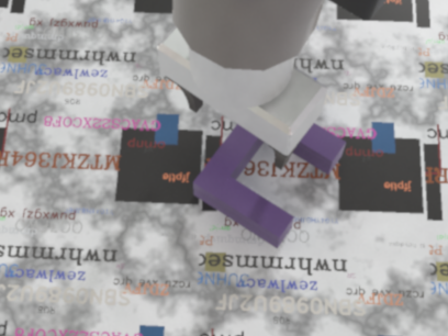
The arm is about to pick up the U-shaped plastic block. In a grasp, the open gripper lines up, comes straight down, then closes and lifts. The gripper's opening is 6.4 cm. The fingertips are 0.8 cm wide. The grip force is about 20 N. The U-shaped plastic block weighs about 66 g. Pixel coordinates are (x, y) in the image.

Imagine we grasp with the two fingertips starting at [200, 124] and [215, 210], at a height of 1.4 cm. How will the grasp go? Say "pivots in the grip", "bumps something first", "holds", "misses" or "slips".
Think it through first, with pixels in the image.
Way in: clear.
The fingers overlap it by 0.9 cm from their tips.
They meet a corner or a slope.
That's too steep for friction to hold.
Answer: slips
